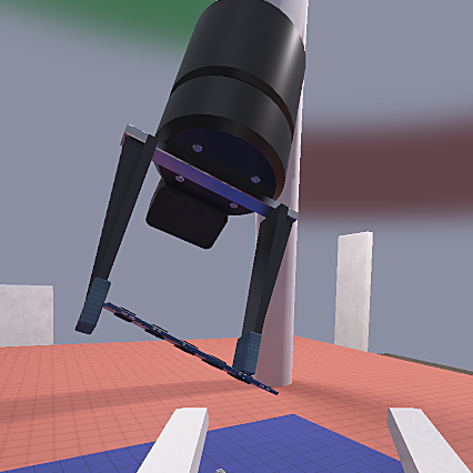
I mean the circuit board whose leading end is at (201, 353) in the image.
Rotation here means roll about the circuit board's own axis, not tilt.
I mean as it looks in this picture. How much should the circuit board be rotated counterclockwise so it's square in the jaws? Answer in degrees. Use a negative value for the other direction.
10
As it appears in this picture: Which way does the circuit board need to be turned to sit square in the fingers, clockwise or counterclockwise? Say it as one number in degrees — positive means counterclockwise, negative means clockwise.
10
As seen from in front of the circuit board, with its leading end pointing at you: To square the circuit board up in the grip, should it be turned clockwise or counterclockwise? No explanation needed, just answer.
counterclockwise
